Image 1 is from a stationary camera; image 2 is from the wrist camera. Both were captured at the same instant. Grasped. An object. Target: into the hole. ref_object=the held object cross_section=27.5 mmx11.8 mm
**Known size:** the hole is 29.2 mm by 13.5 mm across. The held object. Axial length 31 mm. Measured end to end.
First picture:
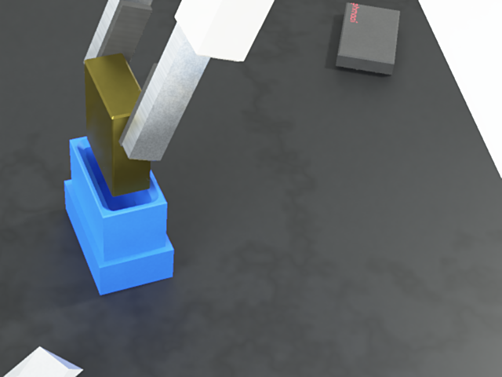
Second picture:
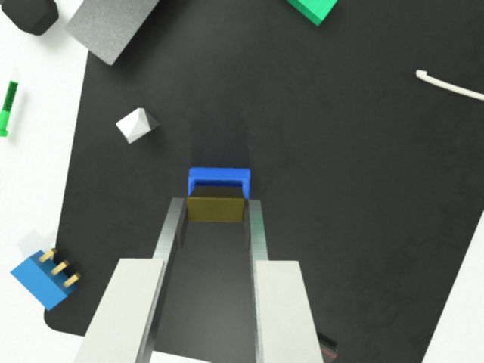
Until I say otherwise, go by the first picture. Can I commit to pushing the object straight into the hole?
Yes. It's lined up and straight, so push it straight in.
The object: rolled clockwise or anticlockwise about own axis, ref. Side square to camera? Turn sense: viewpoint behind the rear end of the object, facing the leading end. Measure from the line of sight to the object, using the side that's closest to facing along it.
anticlockwise
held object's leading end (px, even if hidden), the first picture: [117, 163]
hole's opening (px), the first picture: [117, 170]
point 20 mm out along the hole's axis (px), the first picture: [116, 120]
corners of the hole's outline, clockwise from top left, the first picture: [82, 143], [123, 135], [153, 197], [110, 207]
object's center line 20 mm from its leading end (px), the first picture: [117, 114]
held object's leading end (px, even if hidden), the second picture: [218, 195]
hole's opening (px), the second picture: [218, 194]
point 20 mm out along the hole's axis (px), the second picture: [216, 202]
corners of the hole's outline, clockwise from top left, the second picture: [193, 182], [243, 184], [242, 206], [193, 205]
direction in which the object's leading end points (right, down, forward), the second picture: [-0.03, -0.17, 0.99]
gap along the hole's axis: 2.2 mm
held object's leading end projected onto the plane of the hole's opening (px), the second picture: [218, 195]
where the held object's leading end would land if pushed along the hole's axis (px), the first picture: [117, 168]
